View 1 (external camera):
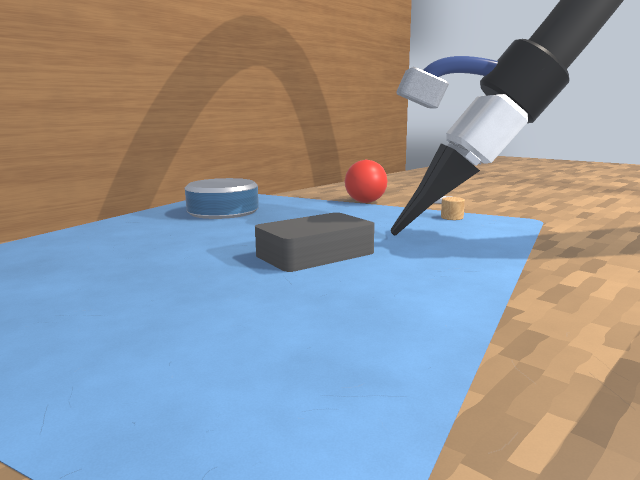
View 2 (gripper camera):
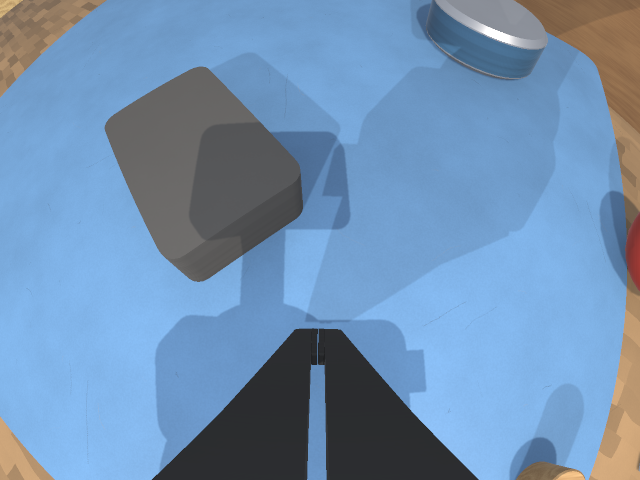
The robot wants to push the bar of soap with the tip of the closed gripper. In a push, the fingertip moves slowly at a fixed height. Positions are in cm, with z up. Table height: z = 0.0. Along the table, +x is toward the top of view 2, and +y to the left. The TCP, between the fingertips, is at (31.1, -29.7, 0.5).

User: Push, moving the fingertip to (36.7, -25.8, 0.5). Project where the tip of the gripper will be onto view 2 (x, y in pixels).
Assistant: (224, 194)

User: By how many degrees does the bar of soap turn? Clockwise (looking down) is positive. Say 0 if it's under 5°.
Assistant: 0
